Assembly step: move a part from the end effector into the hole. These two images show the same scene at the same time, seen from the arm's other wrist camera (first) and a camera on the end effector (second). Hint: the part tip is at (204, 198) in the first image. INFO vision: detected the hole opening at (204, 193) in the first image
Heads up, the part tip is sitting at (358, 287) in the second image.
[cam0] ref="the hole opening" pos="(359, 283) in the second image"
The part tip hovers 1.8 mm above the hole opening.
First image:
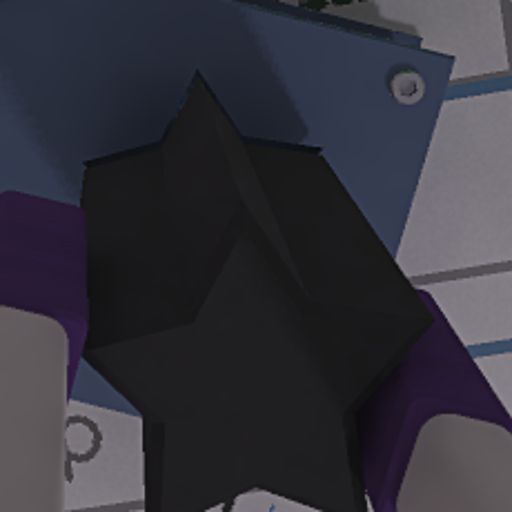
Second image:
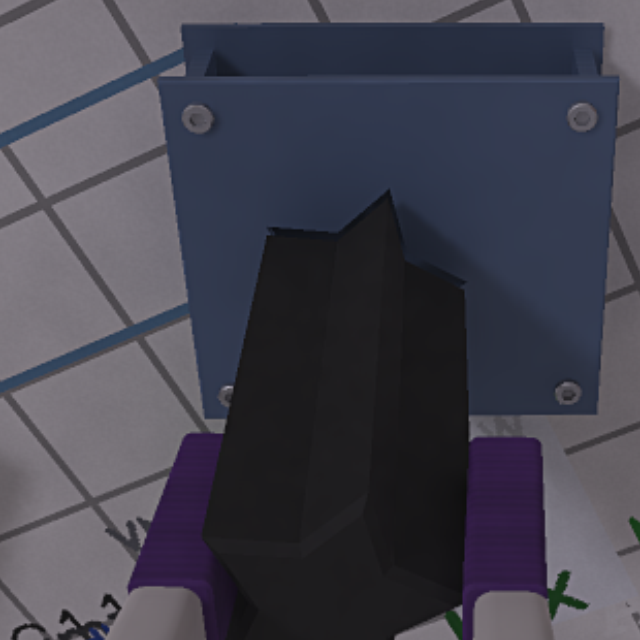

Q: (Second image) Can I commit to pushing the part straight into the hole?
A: Yes. It's lined up and straight, so guide it straight in.
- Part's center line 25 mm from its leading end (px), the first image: (215, 244)
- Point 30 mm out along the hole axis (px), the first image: (217, 248)
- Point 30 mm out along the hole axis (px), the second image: (350, 385)
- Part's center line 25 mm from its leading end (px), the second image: (351, 371)
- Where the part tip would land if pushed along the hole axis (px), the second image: (359, 281)
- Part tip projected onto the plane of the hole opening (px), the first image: (203, 195)
